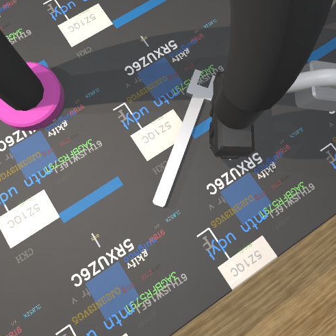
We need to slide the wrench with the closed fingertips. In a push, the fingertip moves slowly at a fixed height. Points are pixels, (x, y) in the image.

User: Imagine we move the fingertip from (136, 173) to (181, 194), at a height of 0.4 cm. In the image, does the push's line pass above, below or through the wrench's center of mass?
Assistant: Below it

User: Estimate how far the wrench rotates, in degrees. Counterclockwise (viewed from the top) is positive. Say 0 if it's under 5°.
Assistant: 19
